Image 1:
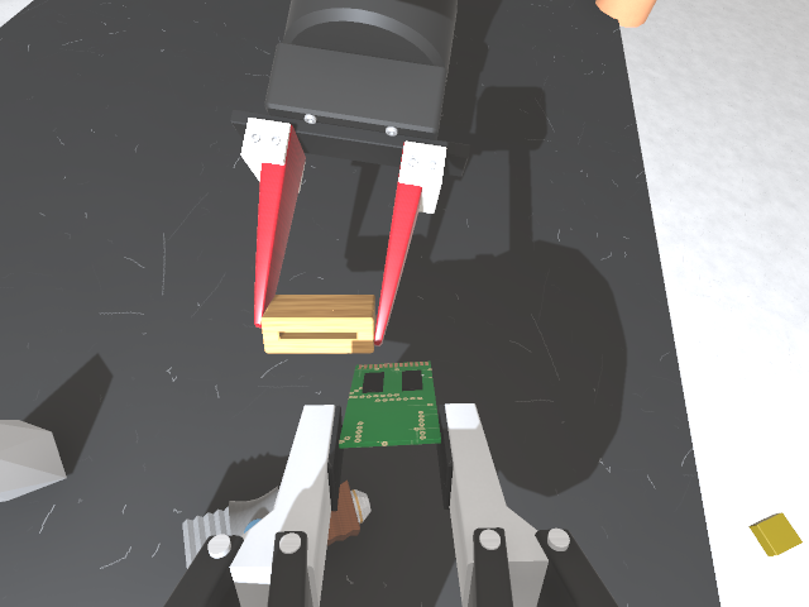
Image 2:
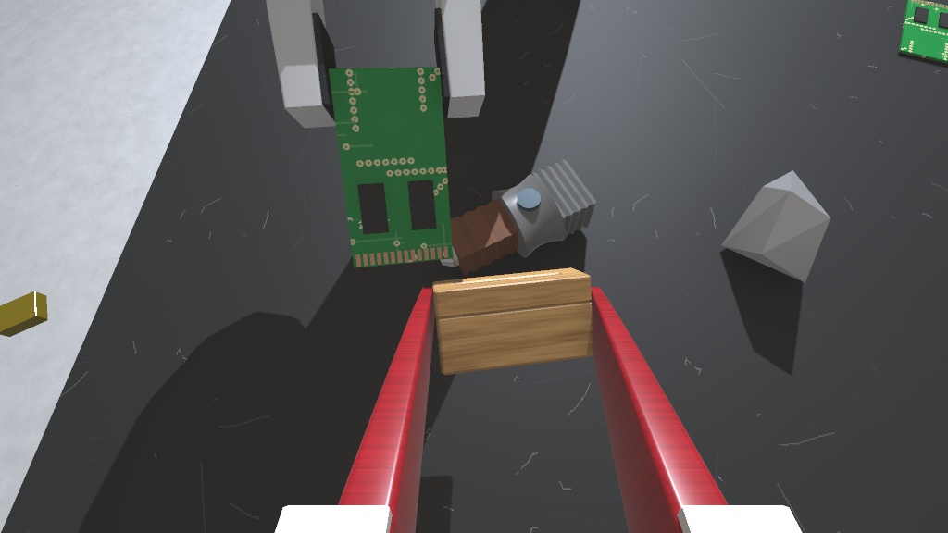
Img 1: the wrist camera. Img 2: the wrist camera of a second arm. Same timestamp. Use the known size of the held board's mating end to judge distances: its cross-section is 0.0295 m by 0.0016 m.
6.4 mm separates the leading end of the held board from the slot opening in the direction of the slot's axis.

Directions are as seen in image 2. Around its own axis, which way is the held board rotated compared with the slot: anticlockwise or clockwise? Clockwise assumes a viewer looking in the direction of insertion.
Anticlockwise
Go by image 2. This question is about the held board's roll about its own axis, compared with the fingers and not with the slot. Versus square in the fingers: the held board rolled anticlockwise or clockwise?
Anticlockwise
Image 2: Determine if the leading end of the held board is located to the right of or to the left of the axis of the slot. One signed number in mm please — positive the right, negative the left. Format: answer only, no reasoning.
-30.4
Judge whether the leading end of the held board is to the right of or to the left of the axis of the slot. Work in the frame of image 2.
Left
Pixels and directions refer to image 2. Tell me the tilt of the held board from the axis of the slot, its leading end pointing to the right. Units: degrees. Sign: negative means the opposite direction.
-1
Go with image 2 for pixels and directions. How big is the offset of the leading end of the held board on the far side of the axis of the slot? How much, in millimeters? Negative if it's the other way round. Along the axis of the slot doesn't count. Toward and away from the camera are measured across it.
7.9
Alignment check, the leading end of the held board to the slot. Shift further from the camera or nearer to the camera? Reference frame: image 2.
Nearer
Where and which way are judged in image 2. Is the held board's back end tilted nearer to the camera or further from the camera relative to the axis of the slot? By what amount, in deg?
7° nearer
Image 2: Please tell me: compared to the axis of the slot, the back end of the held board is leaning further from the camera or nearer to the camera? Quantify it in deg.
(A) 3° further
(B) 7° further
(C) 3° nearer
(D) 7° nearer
D
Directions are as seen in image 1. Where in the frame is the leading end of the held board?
[393, 364]
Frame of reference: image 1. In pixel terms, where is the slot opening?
[318, 336]
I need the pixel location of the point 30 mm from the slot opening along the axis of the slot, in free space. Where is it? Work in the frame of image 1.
[305, 377]
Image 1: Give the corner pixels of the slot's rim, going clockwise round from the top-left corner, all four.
[278, 332], [356, 332], [357, 339], [279, 339]
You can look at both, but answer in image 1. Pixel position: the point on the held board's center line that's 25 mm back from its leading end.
[391, 394]
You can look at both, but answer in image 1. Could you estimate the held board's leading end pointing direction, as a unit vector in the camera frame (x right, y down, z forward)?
[-0.01, -0.29, 0.96]
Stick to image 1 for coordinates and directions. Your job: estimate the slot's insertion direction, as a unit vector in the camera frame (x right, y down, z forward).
[-0.02, -0.41, 0.91]
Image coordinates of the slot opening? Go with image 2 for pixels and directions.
[508, 278]
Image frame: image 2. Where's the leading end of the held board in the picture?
[404, 262]
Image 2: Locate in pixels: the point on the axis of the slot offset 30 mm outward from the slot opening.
[500, 174]
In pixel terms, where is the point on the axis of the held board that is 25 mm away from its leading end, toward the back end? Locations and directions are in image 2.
[396, 179]
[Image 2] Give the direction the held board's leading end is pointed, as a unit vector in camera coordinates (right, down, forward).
[0.05, 0.97, 0.25]
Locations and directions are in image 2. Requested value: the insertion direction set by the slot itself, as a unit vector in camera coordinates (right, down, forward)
[0.08, 0.99, 0.13]
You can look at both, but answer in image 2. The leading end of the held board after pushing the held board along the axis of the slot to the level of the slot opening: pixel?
[406, 283]
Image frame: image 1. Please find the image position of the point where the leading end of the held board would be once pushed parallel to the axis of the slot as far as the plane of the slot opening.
[393, 356]
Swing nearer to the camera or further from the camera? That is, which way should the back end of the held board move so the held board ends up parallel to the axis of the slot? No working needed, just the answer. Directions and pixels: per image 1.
Further
